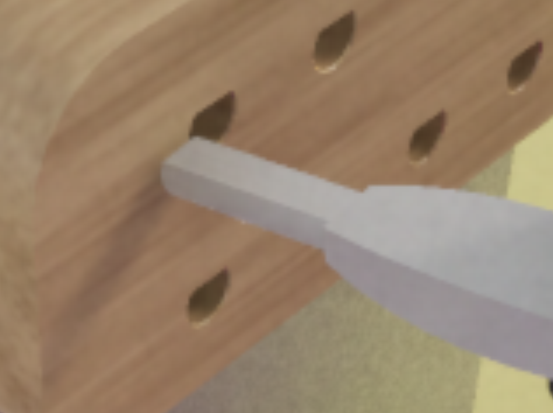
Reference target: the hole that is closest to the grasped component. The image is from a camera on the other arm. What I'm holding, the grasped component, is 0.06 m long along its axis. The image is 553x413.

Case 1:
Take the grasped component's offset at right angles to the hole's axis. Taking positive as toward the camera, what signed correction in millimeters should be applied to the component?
-1.9 mm
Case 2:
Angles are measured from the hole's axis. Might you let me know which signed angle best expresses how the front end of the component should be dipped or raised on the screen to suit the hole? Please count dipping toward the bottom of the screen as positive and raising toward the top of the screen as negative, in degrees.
-6°
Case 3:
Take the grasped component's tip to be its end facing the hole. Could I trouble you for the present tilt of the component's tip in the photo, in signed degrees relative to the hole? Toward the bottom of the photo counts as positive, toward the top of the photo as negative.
+6°
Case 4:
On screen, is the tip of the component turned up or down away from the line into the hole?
down
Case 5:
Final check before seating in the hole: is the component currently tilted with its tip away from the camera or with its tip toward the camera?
It is tilted with its tip 3° away from the camera.
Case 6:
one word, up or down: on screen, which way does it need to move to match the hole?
up
